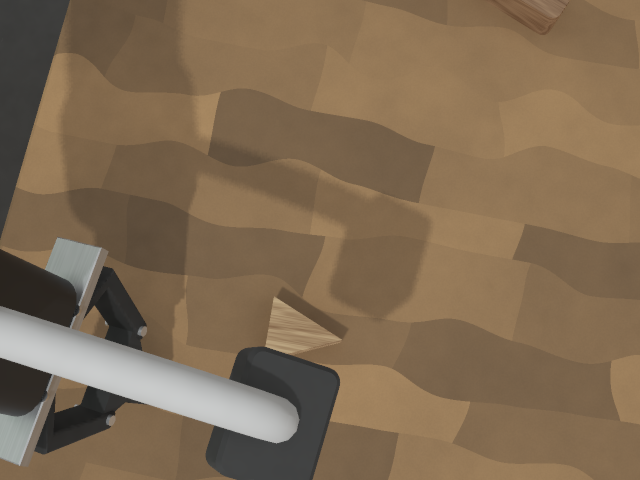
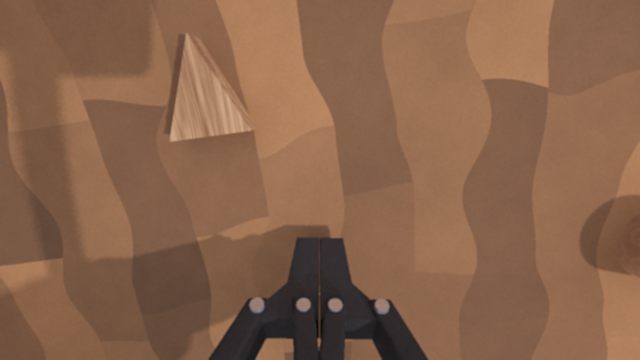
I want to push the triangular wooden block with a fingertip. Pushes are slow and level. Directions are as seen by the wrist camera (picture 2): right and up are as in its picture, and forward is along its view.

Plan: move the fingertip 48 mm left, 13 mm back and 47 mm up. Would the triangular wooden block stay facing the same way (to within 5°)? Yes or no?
No

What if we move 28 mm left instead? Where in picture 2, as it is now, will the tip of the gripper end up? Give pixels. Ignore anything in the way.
(253, 247)

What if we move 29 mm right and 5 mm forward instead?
(384, 245)
